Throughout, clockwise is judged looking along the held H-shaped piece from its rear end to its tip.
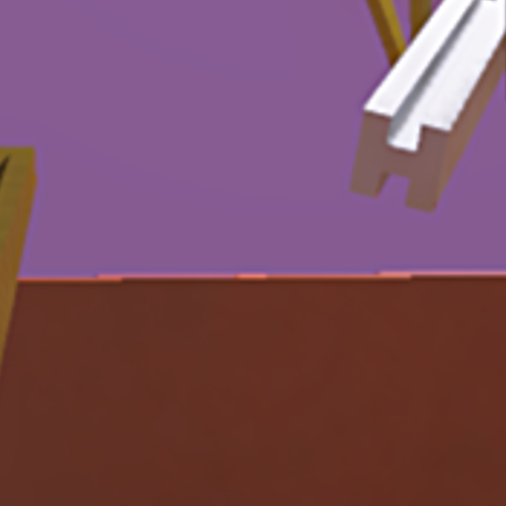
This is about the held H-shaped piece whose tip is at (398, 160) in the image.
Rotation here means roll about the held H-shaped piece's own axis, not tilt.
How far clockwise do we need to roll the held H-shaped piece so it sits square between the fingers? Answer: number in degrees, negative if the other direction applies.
12
